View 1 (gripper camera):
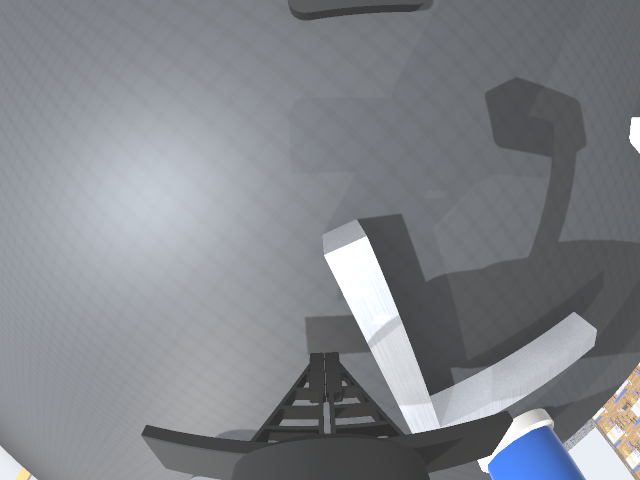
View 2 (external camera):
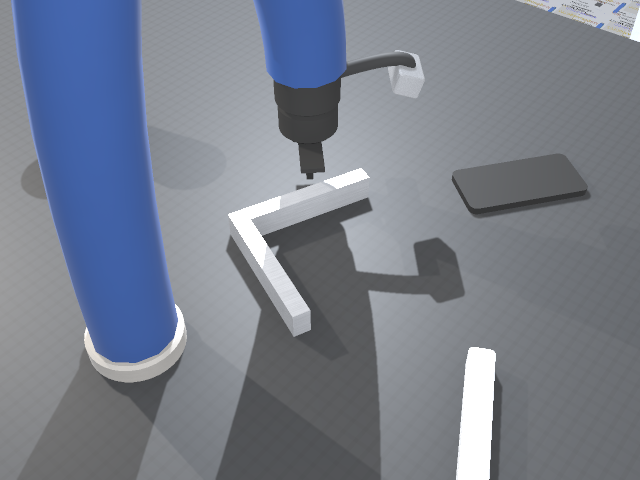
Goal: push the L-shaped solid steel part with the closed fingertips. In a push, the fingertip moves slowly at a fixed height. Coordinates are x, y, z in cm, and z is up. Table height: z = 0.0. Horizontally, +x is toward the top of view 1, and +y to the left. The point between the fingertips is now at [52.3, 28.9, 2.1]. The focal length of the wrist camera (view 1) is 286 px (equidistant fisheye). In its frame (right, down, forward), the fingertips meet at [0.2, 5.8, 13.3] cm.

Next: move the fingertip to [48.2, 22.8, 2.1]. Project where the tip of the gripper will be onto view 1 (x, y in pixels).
[425, 401]

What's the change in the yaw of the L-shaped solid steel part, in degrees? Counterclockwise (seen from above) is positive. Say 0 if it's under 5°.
0

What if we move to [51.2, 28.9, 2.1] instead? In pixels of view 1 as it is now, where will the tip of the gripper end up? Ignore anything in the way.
[323, 374]

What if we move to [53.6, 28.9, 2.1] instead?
[324, 338]

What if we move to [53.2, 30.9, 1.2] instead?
[284, 332]
